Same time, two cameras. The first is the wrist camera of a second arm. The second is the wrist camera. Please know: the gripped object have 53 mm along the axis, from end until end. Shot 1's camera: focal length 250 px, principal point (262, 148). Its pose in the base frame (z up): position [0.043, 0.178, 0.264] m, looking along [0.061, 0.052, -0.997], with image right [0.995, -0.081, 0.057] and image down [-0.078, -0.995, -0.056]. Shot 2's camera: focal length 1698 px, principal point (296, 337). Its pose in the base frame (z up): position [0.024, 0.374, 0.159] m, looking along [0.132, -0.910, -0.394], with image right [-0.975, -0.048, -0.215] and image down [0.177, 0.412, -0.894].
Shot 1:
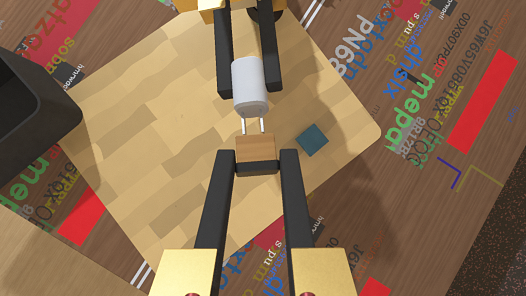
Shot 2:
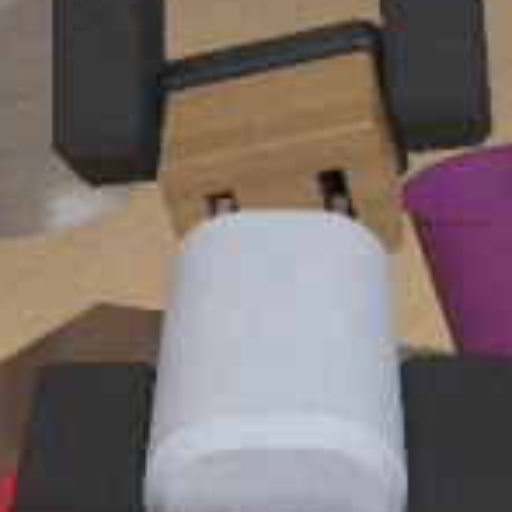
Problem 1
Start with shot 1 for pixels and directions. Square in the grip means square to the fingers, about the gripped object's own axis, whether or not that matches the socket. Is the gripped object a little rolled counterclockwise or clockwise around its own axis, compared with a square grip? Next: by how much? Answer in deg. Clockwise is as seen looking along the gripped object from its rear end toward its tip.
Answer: 0.0°

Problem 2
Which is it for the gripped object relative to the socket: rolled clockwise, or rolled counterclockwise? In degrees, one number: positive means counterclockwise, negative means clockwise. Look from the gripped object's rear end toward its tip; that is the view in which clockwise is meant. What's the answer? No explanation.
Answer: -12.1
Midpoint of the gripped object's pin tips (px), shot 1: (254, 134)
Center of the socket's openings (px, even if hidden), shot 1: (254, 138)
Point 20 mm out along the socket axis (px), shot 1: (252, 110)
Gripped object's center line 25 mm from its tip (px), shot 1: (251, 100)
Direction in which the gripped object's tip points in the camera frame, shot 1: [0.09, 0.96, -0.26]
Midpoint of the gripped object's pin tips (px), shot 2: (282, 220)
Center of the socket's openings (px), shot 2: (282, 211)
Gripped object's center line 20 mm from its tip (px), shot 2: (281, 324)
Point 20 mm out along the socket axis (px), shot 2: (280, 313)
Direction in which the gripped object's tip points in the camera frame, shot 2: [0.00, -0.59, 0.81]
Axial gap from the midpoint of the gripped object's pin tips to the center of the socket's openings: 2 mm
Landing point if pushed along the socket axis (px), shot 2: (283, 209)
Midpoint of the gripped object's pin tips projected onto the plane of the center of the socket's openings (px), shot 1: (254, 138)
